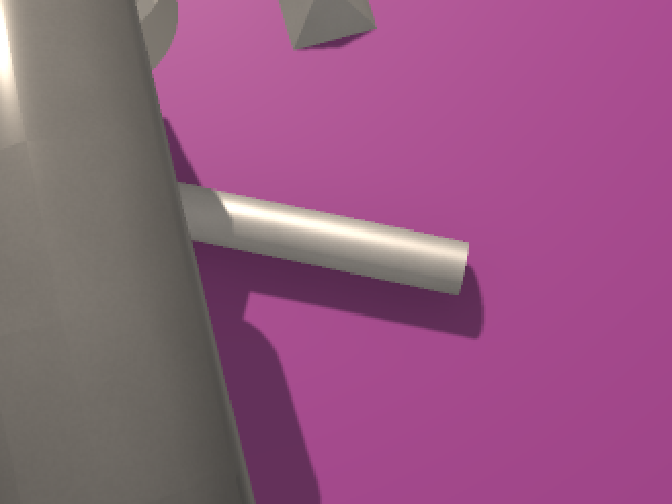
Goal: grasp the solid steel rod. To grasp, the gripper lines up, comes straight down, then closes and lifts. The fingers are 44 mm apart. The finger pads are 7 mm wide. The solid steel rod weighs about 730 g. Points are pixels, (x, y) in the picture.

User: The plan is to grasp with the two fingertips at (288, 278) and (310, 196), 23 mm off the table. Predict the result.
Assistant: It slips out of the fingers as they lift.
